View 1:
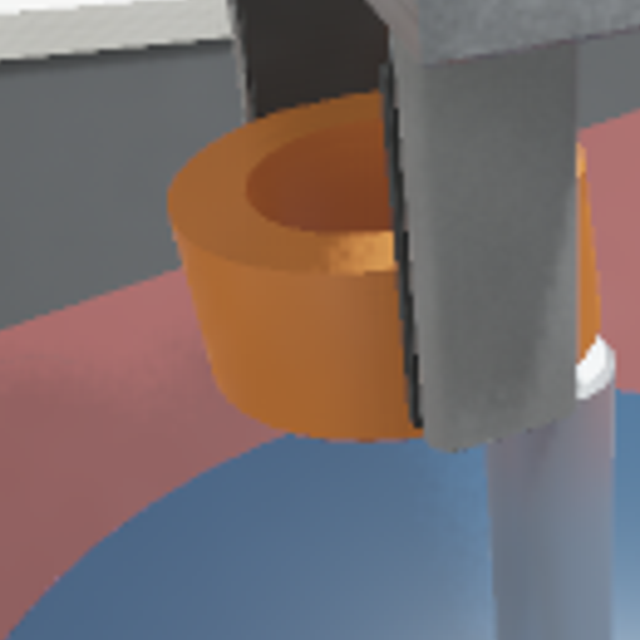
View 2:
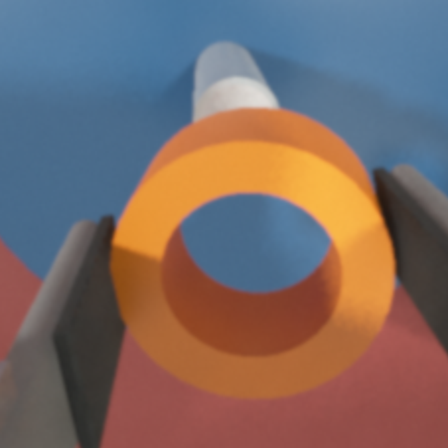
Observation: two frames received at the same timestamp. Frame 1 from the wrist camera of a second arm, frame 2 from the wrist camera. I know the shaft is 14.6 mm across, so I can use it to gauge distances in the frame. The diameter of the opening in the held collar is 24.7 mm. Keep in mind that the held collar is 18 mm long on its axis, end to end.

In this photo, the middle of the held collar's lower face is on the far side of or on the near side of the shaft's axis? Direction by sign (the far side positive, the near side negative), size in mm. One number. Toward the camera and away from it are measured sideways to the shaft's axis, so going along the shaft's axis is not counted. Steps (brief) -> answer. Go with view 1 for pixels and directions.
View 1: leading end at (411, 332), shaft at (547, 355)
View 2: leading end at (256, 223), shaft at (237, 122)
Let g be the gap along the axis, d the offset away from view 1's camera, and s the offset to the right in view 1
s ≈ -13.8 mm
In view 1 it looks 2.6 mm out along the axis: 0.78 g + 0.62 d + 0.03 s = 2.6
In view 2 it looks -0.8 mm across the axis (right is positive): -0.91 d + 0.42 s = -0.8
Solving: g = 8.2 mm, d = -5.5 mm
So: -5.5

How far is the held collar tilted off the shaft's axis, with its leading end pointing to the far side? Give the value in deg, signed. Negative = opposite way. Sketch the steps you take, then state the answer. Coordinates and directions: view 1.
If it were straight, the held collar would be seen about 53° from end-on
It's seen about 59° from end-on
Its rear end leans 59 - 53 = 6° to the far side, so its leading end points to the near side
So: -6

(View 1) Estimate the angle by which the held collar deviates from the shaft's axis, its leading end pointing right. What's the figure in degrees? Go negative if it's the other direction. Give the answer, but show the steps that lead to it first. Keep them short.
Leading end at (411, 332)
10 mm back along its center line: (395, 246)
If it were straight, that would be at (403, 251)
The difference has a component of 8.9 px left
At about 10.61 px/mm, that's 8.9 / 10.61 = 0.8 mm
Its rear end leans asin(0.8 / 10) = 5° that way, so its leading end points right
So: 5

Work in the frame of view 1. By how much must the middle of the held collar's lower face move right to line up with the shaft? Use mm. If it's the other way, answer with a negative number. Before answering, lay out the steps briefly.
Leading end at (411, 332), shaft at (547, 355)
Gap along the axis ≈ 8.3 mm
Pushed straight on, it lands at (417, 394)
Its miss has a component of 132.4 px left
Scale that way ≈ 9.58 px/mm
Offset = 132.4 / 9.58 = 13.8 mm
So: 13.8
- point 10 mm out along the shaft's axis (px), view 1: (545, 281)
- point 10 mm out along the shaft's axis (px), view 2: (240, 135)
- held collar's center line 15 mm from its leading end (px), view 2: (252, 266)
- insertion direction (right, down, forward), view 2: [-0.07, -0.22, 0.97]
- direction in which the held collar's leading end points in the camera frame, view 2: [0.05, -0.28, 0.96]
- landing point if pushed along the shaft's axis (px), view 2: (252, 206)

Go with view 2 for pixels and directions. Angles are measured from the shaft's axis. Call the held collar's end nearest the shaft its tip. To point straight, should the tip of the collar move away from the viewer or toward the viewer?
away
